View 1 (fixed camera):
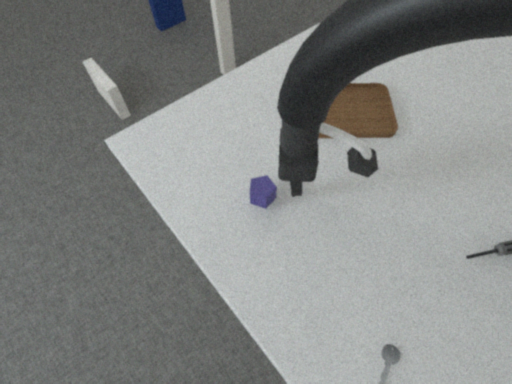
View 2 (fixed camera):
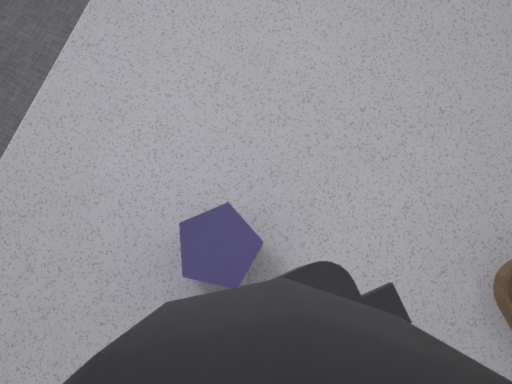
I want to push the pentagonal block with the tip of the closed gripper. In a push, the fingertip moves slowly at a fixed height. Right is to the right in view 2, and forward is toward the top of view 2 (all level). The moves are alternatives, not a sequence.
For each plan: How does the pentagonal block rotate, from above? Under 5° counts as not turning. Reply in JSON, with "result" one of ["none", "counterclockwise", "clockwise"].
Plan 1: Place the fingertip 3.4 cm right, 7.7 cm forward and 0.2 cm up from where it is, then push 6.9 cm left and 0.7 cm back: {"result": "counterclockwise"}
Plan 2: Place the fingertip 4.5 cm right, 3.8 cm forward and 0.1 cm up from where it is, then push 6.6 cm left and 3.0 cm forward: {"result": "counterclockwise"}
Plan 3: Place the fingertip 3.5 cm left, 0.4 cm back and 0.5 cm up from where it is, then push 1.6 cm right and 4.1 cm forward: {"result": "counterclockwise"}
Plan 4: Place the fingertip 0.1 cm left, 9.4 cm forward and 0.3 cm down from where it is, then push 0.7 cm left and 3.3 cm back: {"result": "clockwise"}
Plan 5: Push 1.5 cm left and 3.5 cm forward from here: {"result": "none"}
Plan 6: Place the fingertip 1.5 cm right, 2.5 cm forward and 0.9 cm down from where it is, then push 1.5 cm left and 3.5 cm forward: {"result": "counterclockwise"}
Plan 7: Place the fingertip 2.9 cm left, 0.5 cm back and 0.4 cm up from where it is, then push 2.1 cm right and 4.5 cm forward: {"result": "counterclockwise"}
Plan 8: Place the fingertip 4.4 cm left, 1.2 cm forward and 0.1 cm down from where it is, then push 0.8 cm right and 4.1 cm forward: {"result": "clockwise"}
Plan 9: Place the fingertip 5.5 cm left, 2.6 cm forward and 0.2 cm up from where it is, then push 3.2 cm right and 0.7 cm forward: {"result": "counterclockwise"}
